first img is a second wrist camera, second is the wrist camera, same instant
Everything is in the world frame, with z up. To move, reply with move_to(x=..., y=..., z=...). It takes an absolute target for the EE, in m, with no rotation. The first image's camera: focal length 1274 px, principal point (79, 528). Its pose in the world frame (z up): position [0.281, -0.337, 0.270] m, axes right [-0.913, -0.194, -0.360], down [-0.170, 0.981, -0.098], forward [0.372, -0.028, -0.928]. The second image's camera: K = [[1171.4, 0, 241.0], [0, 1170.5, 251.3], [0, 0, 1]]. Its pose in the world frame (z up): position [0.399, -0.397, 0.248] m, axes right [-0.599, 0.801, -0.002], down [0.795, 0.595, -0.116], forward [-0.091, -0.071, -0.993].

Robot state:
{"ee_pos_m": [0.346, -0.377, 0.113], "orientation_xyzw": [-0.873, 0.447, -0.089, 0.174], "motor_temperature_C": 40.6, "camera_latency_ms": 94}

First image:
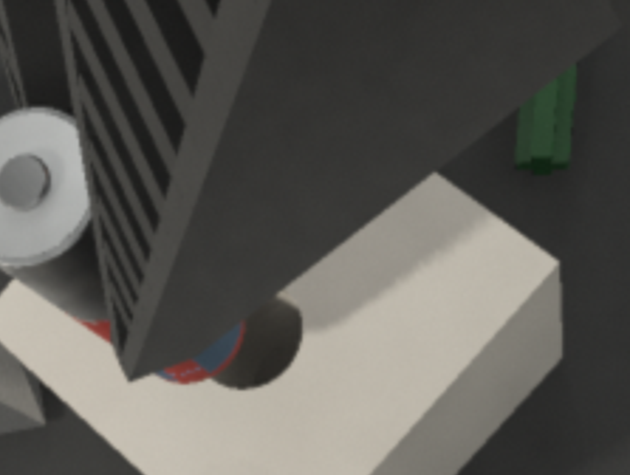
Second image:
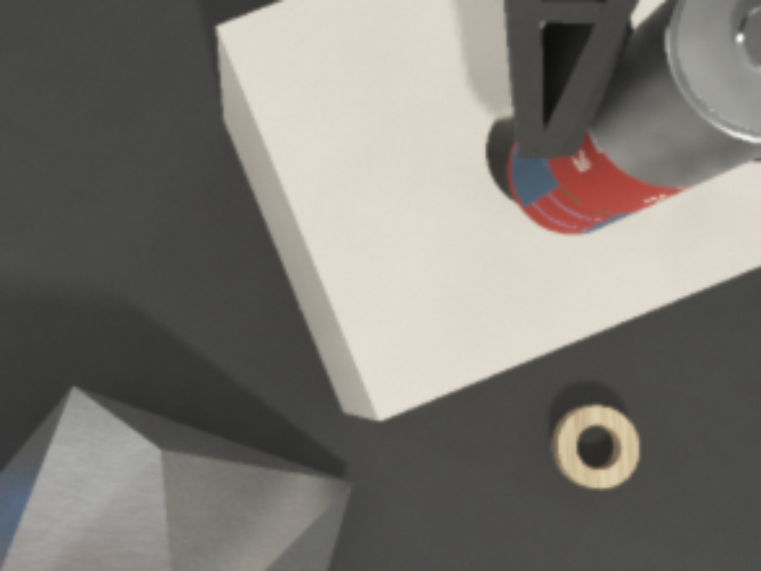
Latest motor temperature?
40.6 C

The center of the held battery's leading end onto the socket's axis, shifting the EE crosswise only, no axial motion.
move_to(x=0.341, y=-0.380, z=0.113)
